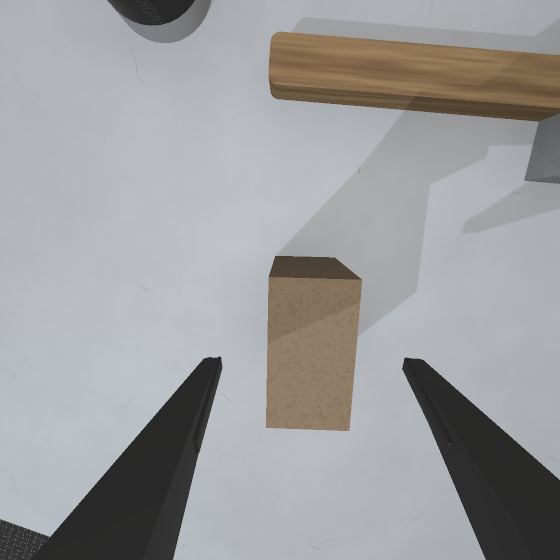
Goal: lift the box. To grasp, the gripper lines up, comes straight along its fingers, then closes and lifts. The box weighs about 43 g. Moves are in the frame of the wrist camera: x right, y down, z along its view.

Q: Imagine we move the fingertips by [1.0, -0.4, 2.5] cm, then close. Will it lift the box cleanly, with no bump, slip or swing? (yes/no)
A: yes

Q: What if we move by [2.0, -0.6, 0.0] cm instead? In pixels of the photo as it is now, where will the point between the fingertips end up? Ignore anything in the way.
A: [360, 348]

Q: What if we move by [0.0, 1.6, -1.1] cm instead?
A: [315, 412]
